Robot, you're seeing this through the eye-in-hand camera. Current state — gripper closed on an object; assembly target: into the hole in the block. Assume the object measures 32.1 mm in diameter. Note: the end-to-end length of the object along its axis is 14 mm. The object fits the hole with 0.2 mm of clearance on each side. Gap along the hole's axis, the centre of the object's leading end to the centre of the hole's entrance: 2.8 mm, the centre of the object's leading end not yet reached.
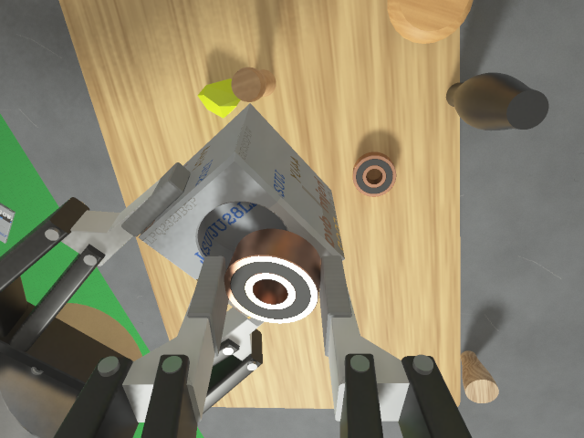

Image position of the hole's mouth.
[243, 242]
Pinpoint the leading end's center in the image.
[277, 264]
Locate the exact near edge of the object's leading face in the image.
[282, 229]
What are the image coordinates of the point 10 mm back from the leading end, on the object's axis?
[272, 284]
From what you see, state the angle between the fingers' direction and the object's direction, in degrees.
10 degrees
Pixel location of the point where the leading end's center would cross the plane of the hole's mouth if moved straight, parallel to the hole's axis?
[277, 259]
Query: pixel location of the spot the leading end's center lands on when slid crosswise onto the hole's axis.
[242, 246]
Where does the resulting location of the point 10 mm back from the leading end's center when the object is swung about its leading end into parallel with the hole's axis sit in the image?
[276, 283]
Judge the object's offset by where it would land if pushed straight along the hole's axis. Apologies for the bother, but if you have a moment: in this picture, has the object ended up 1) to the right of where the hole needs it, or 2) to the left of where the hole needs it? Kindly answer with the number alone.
1
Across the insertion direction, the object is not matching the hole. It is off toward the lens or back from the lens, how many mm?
Back from the lens, 6.3 mm.
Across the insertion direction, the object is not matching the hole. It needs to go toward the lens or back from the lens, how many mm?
Toward the lens, 6.3 mm.
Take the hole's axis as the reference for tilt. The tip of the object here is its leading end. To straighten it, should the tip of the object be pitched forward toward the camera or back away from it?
The tip should be pitched back away from the camera.
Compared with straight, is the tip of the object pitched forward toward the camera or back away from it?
The tip is pitched forward toward the camera.
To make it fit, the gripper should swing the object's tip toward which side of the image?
Left
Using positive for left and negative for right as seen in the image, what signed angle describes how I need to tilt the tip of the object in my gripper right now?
9°
